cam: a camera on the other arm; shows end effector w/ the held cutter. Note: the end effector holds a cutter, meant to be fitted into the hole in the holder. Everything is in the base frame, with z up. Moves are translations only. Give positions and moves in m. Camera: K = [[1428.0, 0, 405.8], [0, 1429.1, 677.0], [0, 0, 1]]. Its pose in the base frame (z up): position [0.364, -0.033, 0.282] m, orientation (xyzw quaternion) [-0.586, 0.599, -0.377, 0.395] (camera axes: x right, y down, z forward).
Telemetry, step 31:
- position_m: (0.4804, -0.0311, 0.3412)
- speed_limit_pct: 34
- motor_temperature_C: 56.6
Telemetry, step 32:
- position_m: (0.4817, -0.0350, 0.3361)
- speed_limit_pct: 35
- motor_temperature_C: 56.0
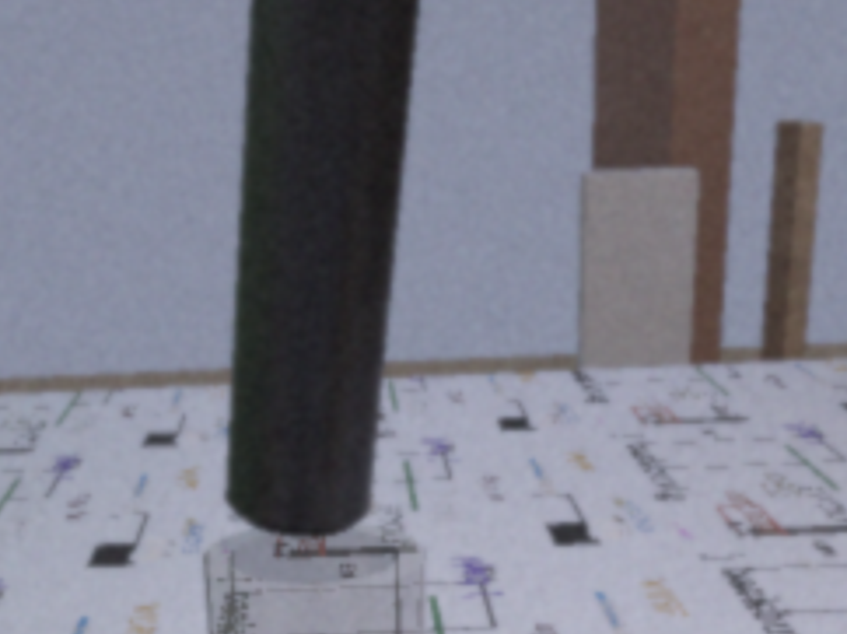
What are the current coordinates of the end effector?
(0.4817, -0.0350, 0.3361)
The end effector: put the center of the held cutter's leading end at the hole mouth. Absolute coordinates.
(0.4798, -0.0365, 0.3331)
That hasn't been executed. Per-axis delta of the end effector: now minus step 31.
(0.0013, -0.0039, -0.0051)
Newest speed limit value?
35%
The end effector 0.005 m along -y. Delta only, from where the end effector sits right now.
(0.0000, -0.0050, 0.0000)
